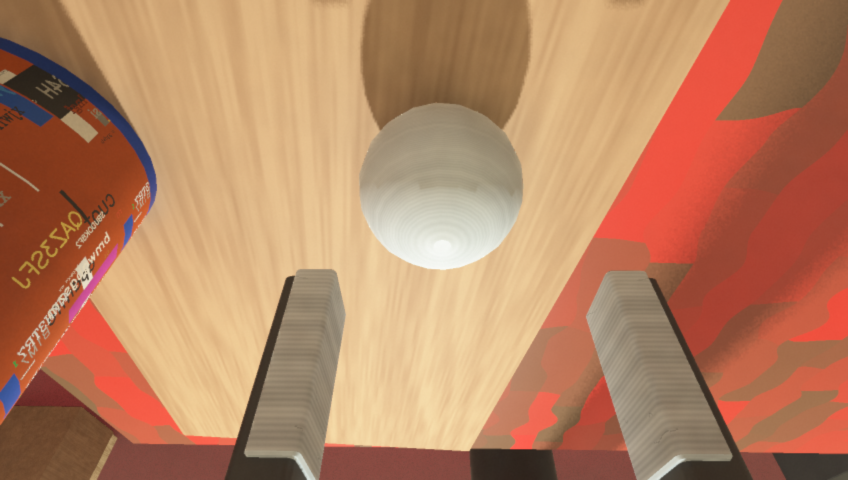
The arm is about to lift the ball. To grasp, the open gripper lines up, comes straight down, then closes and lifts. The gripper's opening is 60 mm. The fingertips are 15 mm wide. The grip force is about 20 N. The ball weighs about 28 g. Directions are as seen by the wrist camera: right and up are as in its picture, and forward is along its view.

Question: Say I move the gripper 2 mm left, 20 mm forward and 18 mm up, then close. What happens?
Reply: It's held firmly, and lifts cleanly.

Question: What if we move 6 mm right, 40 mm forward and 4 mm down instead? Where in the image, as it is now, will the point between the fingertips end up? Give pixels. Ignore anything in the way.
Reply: (474, 291)

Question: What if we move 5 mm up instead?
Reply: (468, 274)

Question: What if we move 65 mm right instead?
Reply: (741, 294)

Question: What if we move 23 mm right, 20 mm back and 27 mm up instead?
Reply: (596, 164)

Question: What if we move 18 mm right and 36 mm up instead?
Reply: (541, 142)

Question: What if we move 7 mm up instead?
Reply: (468, 263)

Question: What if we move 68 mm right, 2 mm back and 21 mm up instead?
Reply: (762, 203)
